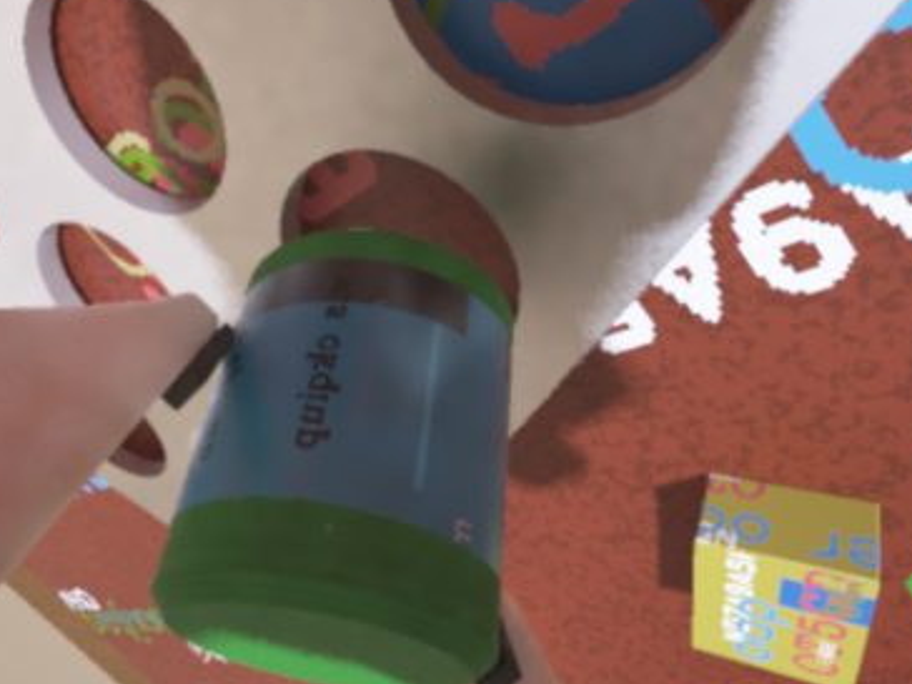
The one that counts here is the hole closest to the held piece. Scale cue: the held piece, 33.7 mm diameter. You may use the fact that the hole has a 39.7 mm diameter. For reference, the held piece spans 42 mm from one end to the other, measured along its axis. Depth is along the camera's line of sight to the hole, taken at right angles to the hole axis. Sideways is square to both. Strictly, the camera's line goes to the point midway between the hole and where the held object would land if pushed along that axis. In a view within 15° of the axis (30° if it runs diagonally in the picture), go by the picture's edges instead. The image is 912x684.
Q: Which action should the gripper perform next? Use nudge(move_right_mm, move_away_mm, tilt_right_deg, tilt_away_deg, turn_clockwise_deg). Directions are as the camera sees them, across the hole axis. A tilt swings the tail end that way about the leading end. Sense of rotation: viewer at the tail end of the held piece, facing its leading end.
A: nudge(-1.9, 8.4, -21, -3, 0)
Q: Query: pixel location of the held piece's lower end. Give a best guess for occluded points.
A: (379, 309)
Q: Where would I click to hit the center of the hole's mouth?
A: (392, 271)
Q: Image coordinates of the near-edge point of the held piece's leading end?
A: (434, 243)
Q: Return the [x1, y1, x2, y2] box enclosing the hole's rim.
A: [280, 149, 520, 371]
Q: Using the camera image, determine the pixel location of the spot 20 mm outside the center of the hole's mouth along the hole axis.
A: (327, 354)
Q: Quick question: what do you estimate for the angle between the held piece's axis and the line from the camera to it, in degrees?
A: 53°
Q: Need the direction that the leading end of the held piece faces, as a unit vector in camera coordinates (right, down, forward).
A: [0.17, -0.80, 0.58]
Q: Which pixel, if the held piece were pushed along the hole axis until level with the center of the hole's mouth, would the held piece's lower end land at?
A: (428, 244)
